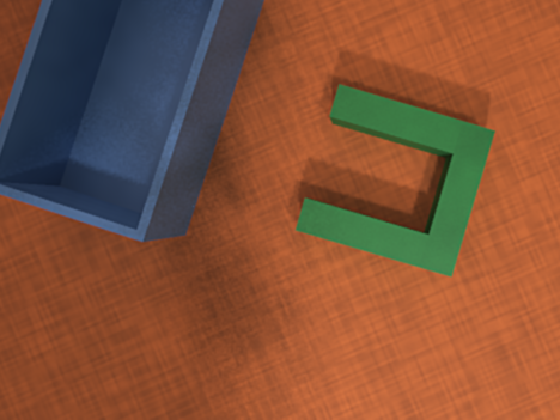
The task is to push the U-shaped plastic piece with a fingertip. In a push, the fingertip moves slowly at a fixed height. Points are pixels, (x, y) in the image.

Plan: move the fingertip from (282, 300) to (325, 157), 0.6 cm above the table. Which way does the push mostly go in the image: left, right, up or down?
up

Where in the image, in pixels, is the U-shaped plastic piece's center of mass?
(406, 185)

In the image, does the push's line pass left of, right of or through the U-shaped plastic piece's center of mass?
Left of it

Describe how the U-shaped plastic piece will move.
It slides, and turns clockwise by about 35° (seen from above).
